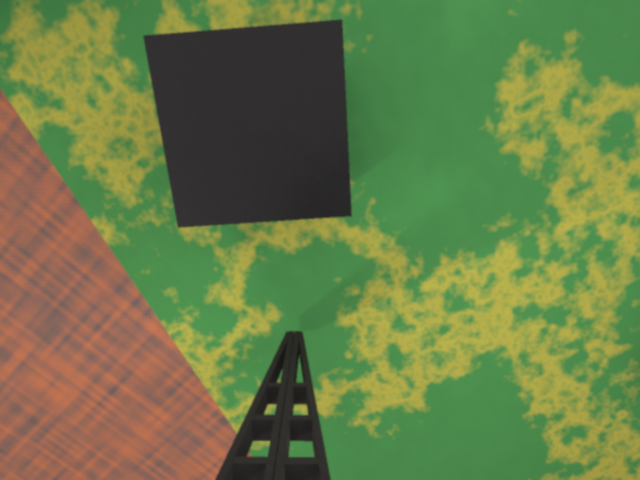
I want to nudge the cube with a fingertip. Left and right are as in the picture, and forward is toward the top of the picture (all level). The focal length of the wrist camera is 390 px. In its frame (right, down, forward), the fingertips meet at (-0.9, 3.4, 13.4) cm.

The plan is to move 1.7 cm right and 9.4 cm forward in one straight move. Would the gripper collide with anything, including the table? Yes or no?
Yes

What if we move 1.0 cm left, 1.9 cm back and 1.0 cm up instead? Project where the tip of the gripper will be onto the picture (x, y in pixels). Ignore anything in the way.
(262, 405)

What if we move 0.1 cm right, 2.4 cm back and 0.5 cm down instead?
(298, 388)

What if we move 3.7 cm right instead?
(402, 338)
